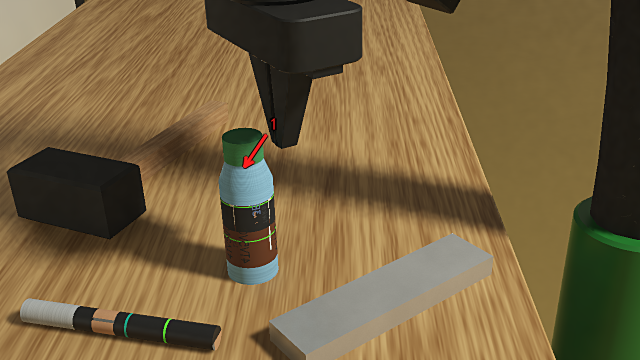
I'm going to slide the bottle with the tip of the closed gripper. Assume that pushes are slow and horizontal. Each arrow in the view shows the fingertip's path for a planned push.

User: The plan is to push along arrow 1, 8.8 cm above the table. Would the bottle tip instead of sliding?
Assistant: Yes
